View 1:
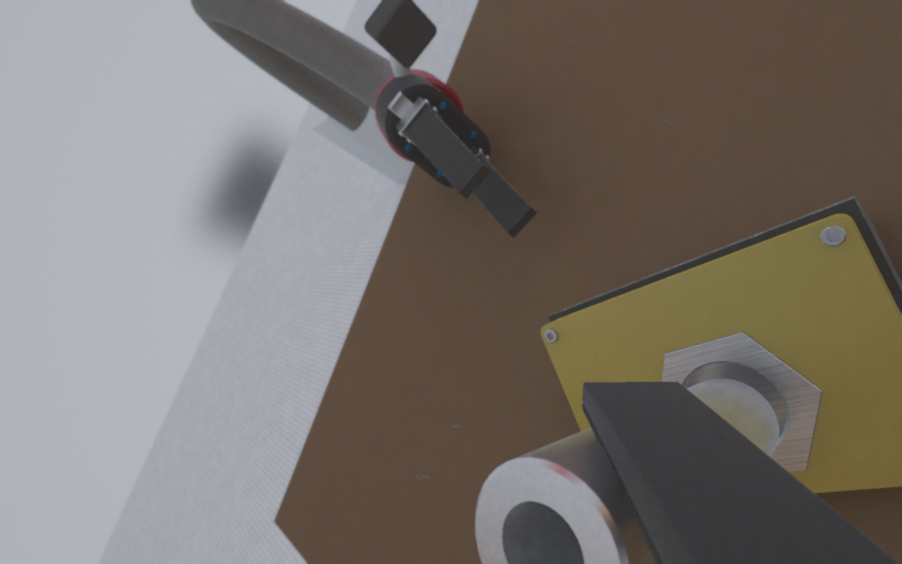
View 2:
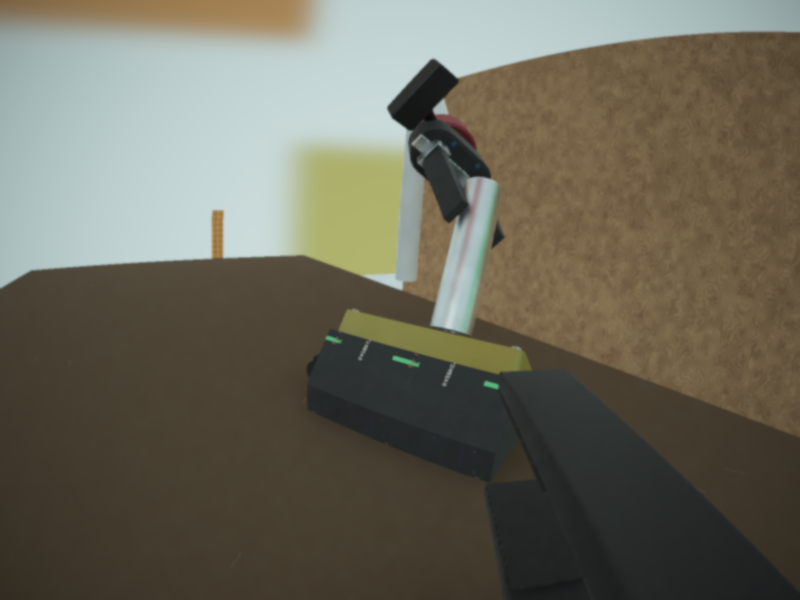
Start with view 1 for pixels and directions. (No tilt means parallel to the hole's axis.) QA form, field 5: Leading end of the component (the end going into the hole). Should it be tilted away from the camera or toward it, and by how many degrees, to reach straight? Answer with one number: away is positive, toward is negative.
-8°
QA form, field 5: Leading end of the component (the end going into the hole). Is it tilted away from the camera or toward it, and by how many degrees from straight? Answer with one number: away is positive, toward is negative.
8°
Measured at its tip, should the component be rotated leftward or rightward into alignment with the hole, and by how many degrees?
Leftward, 7°
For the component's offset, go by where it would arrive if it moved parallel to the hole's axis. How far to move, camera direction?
0.9 mm away from the camera.
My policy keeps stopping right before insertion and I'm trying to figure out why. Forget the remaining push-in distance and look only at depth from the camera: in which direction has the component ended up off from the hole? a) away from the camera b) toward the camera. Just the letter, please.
b
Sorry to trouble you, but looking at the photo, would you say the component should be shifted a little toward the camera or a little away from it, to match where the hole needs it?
away
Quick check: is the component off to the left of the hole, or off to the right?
It's off to the right.
